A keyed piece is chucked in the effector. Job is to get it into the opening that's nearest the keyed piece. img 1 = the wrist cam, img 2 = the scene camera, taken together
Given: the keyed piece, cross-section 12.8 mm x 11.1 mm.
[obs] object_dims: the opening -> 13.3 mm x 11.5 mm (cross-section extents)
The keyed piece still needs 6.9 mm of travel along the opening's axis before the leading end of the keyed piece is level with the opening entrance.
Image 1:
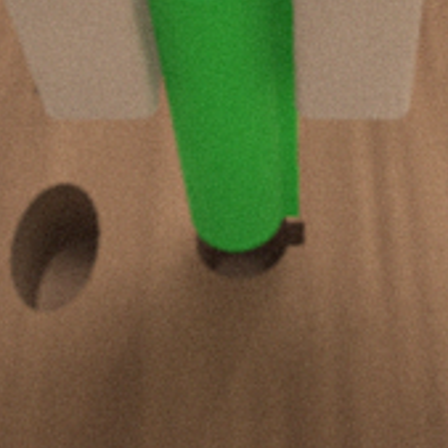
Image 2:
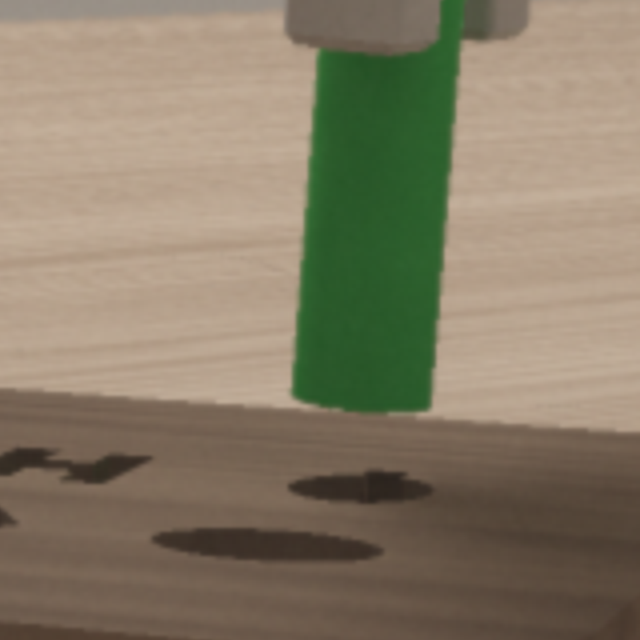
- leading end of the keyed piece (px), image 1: (236,206)
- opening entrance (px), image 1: (242,236)
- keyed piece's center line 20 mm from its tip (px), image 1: (225,116)
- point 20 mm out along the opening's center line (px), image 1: (227,144)
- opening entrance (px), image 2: (360,488)
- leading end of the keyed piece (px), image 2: (361,401)
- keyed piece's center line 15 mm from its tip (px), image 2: (376,211)
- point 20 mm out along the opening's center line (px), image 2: (363,235)
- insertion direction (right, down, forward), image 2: [0.00, 0.99, 0.11]
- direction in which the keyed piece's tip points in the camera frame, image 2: [-0.07, 0.99, 0.11]
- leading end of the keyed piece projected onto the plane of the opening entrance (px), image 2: (360,488)
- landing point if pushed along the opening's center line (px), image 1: (241,236)
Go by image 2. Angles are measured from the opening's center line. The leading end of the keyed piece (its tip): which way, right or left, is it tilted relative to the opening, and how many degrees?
Left, 4°
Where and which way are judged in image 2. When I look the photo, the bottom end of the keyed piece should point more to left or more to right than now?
right
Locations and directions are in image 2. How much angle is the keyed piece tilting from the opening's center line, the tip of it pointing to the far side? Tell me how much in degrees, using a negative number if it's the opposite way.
-1
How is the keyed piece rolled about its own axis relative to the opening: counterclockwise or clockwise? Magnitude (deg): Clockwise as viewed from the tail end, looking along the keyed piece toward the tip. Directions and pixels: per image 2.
2° clockwise
